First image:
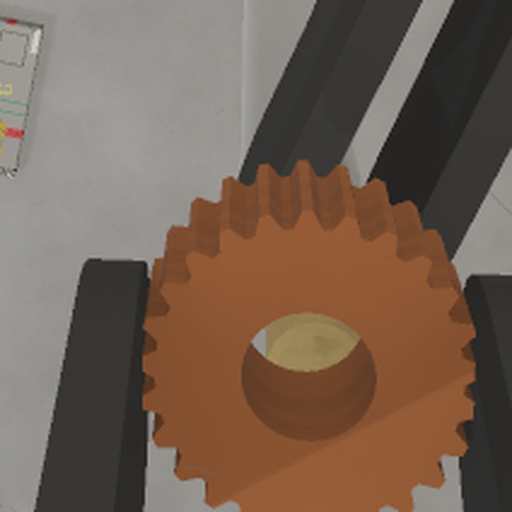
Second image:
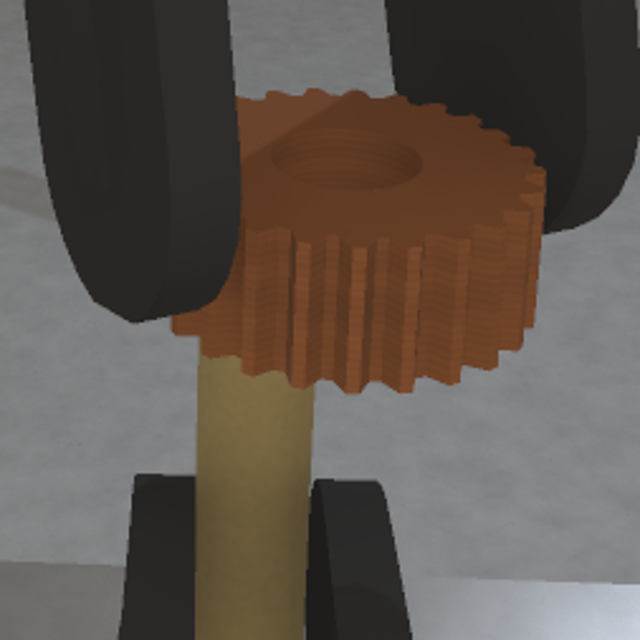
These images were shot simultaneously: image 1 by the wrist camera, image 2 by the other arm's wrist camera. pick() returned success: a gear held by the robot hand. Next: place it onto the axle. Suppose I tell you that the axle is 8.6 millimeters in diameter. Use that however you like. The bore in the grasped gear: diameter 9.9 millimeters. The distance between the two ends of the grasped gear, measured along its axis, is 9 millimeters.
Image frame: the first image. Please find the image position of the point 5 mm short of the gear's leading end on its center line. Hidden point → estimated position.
[306, 345]

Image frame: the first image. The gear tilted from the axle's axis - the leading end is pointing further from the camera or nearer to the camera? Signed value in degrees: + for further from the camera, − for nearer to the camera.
0

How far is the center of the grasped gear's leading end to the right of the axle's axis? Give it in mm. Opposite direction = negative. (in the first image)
-0.7

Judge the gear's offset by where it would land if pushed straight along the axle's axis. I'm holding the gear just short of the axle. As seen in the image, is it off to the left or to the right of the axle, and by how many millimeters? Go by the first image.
To the left, 0.7 mm

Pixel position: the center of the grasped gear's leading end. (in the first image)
[303, 312]

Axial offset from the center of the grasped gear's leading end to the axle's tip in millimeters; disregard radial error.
5.3 mm

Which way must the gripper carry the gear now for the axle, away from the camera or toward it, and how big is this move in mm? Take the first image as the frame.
Away from the camera, 8.5 mm.

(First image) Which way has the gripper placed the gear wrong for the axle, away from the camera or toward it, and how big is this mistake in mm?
Toward the camera, 8.5 mm.

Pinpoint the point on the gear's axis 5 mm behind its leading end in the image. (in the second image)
[342, 219]

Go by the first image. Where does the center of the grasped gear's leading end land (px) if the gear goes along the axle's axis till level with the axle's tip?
[301, 280]

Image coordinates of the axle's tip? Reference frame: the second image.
[258, 305]

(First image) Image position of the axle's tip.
[316, 376]

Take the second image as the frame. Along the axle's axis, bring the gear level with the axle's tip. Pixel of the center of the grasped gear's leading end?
[336, 358]

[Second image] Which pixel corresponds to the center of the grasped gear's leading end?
[339, 287]
